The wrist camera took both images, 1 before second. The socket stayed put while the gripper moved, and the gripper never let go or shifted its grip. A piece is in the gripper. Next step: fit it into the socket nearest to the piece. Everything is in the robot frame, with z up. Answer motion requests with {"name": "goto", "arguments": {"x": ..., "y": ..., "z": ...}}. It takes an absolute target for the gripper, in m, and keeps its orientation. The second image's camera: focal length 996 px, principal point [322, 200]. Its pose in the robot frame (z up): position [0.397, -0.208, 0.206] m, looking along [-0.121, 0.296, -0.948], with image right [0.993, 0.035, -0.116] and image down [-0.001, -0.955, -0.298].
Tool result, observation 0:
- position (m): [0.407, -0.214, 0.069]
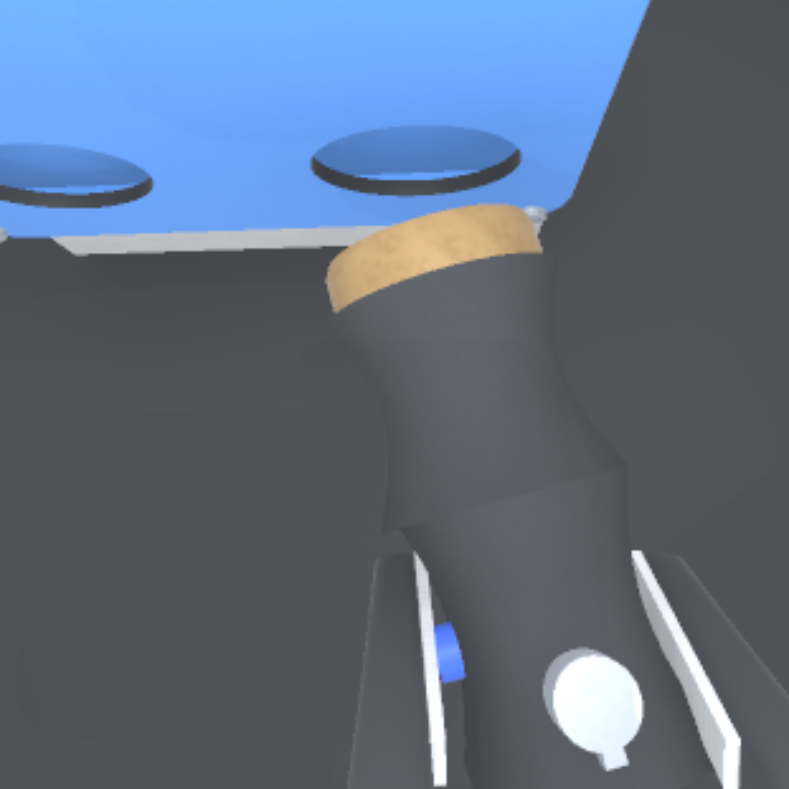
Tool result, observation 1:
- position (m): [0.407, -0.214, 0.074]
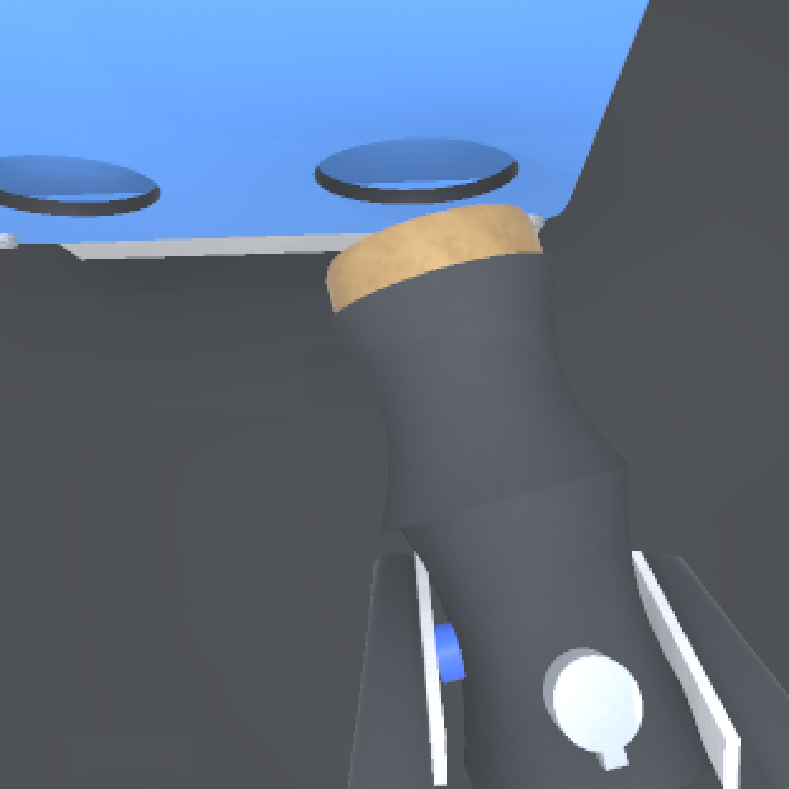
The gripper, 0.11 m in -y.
{"name": "goto", "arguments": {"x": 0.407, "y": -0.324, "z": 0.074}}

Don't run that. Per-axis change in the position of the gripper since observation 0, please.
[0.000, 0.000, 0.005]
